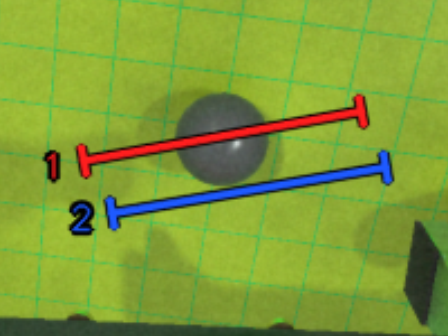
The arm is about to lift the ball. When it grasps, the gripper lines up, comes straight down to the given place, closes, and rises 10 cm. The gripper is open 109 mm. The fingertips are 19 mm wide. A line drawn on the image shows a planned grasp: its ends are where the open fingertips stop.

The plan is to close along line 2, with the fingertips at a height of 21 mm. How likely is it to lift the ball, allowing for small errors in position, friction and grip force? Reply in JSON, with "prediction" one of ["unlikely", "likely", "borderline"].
{"prediction": "unlikely"}
